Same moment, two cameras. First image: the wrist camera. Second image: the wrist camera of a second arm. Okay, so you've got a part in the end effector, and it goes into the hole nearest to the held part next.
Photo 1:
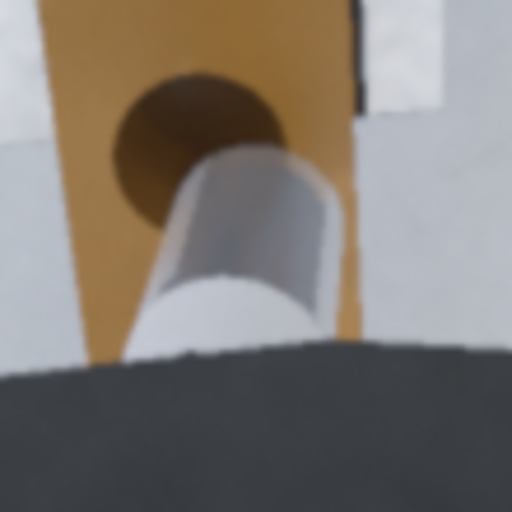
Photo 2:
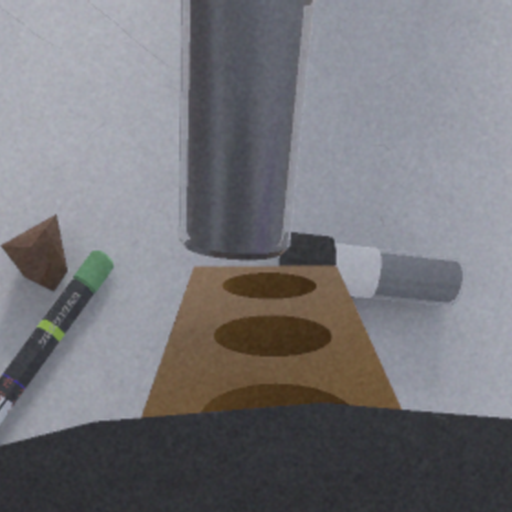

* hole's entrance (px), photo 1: (200, 158)
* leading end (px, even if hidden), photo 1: (258, 222)
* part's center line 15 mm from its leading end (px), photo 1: (242, 297)
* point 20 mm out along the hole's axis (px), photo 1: (191, 247)
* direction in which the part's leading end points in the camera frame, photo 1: [0.14, -0.51, 0.85]
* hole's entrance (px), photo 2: (272, 334)
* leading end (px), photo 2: (233, 247)
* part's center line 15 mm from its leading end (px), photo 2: (240, 120)
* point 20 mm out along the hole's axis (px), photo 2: (274, 179)
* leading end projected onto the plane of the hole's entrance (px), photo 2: (234, 329)
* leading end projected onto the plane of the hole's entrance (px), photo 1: (258, 173)

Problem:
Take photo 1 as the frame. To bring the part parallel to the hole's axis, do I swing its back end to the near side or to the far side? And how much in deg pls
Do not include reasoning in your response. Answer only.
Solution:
0°

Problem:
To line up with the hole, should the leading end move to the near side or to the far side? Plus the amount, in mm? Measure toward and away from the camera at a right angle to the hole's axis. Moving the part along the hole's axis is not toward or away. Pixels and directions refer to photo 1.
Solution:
1 mm to the near side

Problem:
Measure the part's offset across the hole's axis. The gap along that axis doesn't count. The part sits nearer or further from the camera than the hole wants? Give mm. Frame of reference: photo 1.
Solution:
Further, 1 mm.

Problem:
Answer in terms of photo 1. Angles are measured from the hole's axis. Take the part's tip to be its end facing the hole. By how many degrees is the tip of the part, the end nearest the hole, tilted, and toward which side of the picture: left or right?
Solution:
4° to the right

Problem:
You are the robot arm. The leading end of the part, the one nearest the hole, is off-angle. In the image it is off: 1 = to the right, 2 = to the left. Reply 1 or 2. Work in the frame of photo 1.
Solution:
1
